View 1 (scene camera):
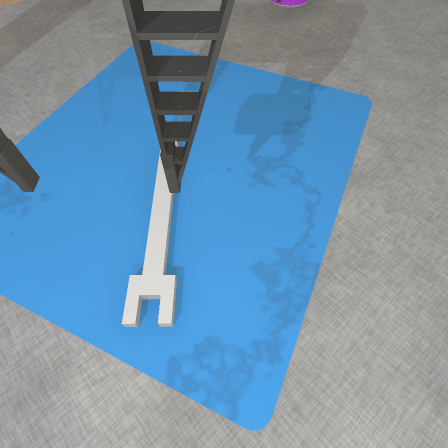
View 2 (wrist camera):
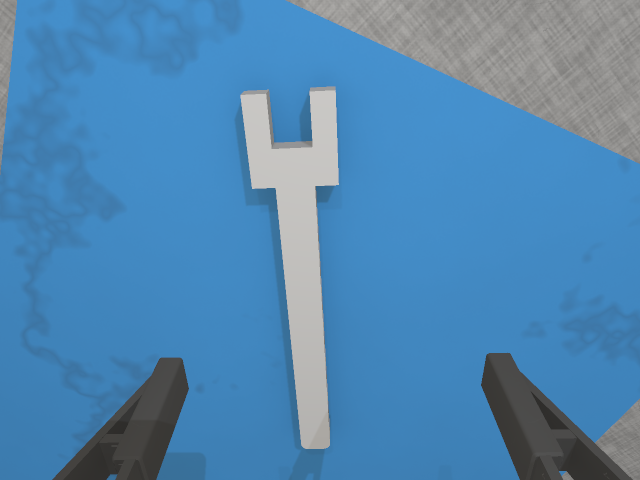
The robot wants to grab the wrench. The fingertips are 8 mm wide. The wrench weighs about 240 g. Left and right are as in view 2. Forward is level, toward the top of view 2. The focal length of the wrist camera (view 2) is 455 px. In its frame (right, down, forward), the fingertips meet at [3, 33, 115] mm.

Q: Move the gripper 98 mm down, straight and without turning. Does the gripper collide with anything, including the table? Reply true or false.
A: true
